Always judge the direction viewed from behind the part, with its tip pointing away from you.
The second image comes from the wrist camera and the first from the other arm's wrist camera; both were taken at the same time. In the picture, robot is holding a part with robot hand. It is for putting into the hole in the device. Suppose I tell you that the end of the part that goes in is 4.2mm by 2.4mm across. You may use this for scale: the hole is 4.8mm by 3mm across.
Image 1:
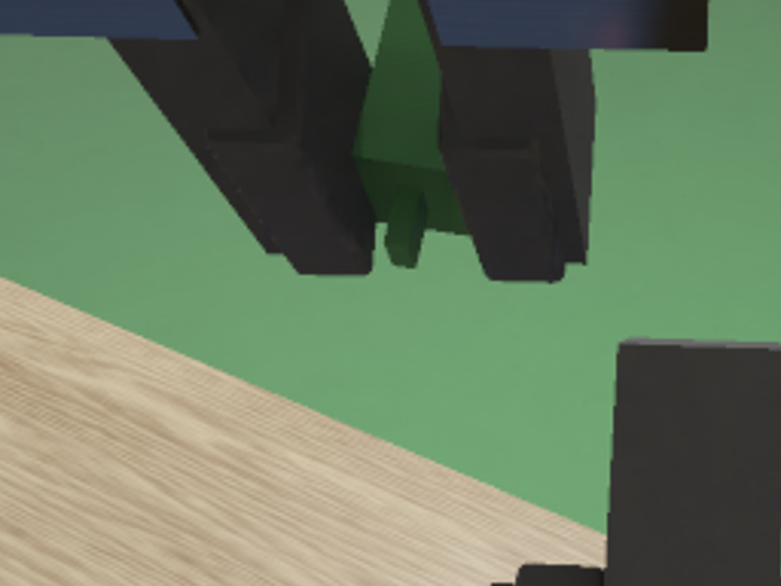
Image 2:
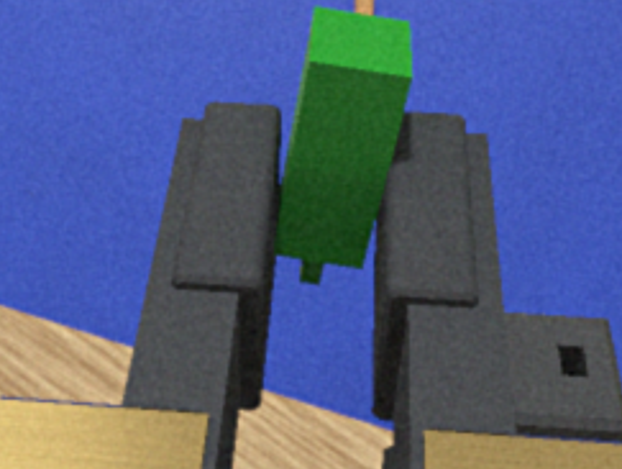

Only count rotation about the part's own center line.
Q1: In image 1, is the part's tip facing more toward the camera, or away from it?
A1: toward
